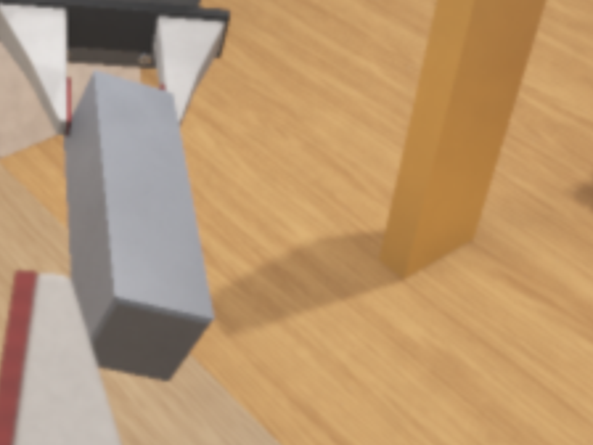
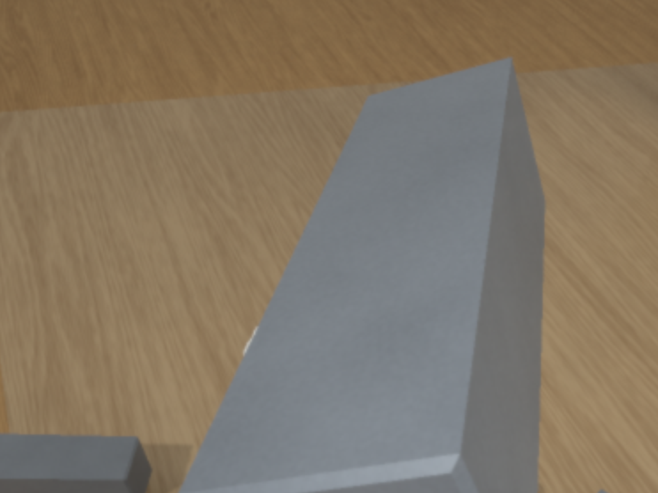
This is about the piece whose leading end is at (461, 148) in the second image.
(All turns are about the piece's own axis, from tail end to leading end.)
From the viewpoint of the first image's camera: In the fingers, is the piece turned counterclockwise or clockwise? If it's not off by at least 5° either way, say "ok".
Clockwise

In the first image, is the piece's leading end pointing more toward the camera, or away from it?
Toward

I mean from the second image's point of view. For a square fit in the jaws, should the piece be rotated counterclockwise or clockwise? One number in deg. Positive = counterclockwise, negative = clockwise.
-15
